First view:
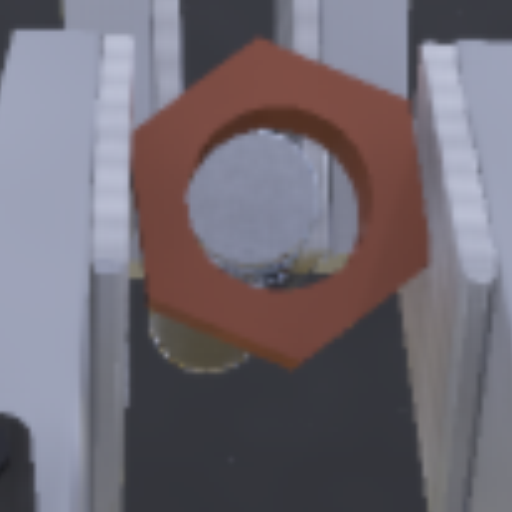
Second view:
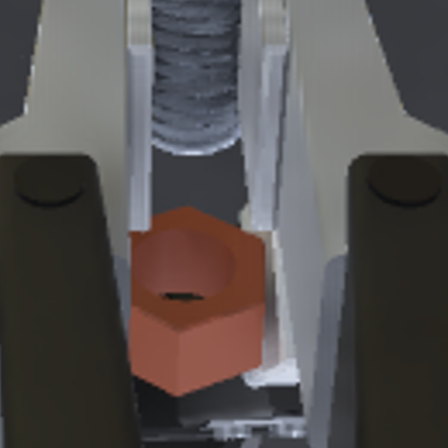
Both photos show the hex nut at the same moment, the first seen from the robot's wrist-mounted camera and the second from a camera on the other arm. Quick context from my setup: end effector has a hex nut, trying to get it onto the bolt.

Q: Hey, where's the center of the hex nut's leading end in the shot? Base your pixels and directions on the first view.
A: [271, 216]
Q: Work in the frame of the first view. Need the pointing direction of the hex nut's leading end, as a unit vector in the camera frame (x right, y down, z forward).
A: [-0.01, 0.18, 0.98]
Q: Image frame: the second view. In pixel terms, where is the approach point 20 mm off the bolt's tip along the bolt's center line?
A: [183, 291]
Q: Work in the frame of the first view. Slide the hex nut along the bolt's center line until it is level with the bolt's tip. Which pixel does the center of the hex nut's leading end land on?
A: [254, 251]
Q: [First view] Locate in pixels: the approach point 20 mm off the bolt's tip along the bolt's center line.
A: [266, 153]
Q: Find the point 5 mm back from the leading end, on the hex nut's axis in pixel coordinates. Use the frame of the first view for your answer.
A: [276, 205]
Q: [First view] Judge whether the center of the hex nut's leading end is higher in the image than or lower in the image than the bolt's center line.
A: lower
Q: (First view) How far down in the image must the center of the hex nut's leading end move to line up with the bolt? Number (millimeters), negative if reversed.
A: -4
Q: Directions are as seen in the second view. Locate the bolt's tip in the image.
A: [190, 123]
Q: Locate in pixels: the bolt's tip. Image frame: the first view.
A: [250, 197]
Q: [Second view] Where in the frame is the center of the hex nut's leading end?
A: [183, 263]
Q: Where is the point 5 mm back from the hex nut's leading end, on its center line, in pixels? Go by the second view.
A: [182, 302]
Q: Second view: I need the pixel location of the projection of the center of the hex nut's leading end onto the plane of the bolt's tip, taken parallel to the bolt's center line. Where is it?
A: [189, 99]
